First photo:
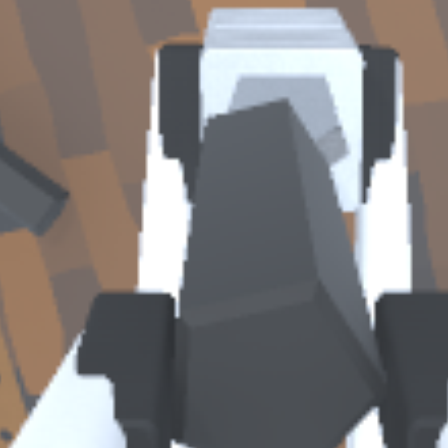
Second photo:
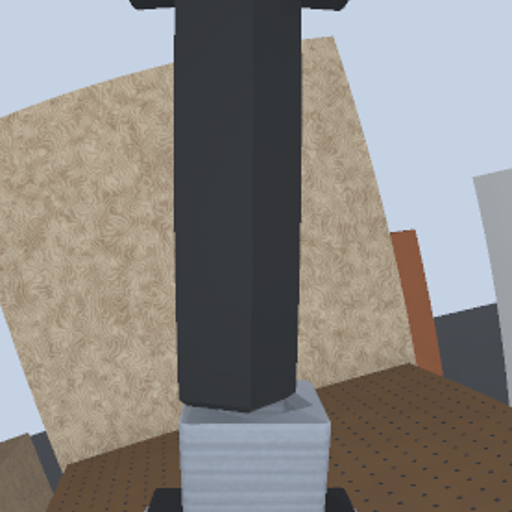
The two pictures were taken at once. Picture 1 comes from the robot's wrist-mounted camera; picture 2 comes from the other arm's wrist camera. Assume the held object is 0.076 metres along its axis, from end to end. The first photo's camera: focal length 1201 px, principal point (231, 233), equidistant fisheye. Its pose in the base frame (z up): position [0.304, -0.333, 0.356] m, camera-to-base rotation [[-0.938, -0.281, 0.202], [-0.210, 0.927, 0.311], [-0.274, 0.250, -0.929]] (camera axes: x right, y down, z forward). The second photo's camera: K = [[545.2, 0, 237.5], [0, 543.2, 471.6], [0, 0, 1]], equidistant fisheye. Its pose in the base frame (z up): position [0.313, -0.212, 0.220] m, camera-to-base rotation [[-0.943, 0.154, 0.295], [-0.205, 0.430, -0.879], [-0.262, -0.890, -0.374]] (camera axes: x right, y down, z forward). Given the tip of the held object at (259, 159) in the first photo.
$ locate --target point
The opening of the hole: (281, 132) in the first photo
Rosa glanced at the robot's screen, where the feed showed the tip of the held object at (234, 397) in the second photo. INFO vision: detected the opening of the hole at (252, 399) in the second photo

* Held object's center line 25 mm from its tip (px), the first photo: (262, 209)
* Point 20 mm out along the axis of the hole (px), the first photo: (286, 170)
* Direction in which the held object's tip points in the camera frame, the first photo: [0.01, -0.30, 0.95]
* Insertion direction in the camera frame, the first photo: [0.01, -0.32, 0.95]
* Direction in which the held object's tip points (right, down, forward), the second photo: [0.00, 0.91, 0.42]
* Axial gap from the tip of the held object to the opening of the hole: 1.5 mm
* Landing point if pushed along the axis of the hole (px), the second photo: (234, 406)
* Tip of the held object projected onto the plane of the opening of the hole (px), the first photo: (259, 156)
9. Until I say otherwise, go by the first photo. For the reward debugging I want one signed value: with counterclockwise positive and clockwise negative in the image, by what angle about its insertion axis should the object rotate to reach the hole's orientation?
-14°
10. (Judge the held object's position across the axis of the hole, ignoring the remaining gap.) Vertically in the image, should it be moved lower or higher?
Higher
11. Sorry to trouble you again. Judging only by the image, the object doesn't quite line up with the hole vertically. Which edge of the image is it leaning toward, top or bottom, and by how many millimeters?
Bottom, 3.5 mm
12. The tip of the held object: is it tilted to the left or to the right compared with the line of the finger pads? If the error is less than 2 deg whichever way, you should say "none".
none
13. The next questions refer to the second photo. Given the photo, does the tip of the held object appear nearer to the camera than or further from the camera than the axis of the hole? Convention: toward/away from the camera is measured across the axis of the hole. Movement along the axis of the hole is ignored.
Nearer
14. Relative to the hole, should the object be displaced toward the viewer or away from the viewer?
Away from the viewer
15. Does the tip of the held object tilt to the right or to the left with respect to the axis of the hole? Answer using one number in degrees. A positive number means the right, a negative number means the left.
0
